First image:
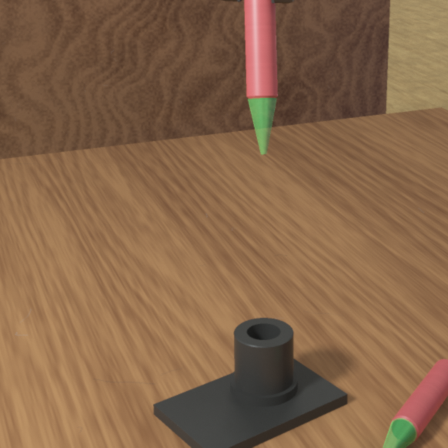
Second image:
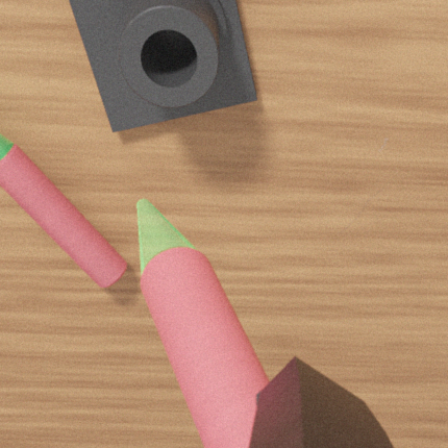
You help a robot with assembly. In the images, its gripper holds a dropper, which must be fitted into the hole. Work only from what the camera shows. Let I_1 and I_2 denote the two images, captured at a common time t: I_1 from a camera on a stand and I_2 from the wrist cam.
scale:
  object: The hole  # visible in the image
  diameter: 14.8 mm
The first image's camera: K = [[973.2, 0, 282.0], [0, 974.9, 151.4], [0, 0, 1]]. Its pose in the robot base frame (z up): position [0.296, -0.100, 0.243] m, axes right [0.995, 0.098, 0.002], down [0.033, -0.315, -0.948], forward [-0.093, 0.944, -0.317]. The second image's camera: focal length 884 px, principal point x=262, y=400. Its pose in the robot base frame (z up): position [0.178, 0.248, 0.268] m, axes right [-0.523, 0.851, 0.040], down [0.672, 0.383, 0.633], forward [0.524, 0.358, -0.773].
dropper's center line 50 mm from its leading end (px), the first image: x=260, y=31
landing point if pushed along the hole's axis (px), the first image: x=264, y=333
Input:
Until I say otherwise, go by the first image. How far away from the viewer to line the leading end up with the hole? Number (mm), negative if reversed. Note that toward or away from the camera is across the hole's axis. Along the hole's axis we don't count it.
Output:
1.4
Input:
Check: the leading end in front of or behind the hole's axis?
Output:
in front
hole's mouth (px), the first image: x=263, y=331
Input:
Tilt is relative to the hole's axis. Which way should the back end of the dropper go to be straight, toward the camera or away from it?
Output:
Toward the camera, by 18°.
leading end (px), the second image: x=143, y=204
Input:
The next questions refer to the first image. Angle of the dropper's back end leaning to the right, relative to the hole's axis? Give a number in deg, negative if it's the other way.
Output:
-1
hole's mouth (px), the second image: x=169, y=59
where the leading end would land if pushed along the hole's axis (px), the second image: x=163, y=58
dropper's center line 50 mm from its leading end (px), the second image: x=223, y=381
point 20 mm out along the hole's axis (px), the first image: x=263, y=290
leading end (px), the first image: x=263, y=154
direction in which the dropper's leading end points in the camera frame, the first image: [0.03, 1.00, 0.01]
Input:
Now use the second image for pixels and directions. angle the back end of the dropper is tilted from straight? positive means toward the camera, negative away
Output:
-3°
